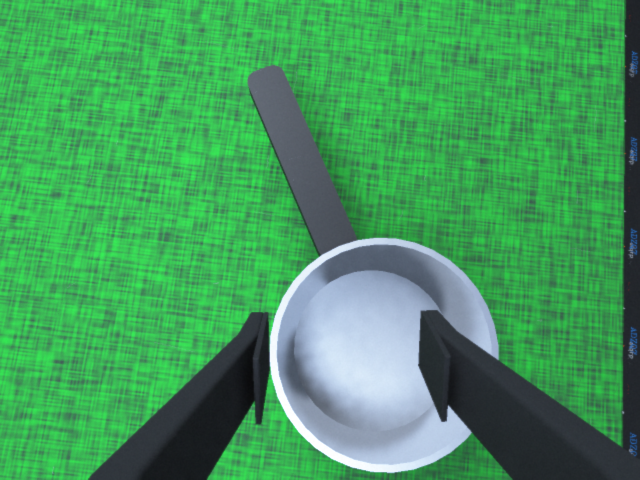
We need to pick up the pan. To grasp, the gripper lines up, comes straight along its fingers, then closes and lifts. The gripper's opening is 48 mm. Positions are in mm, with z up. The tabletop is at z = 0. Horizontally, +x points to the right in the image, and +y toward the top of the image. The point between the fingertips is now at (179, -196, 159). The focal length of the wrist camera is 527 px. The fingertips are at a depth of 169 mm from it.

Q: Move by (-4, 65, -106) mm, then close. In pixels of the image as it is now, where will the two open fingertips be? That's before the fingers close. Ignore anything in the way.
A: (279, 217) and (368, 216)

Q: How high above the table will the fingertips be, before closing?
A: 54 mm

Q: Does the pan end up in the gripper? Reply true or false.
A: false
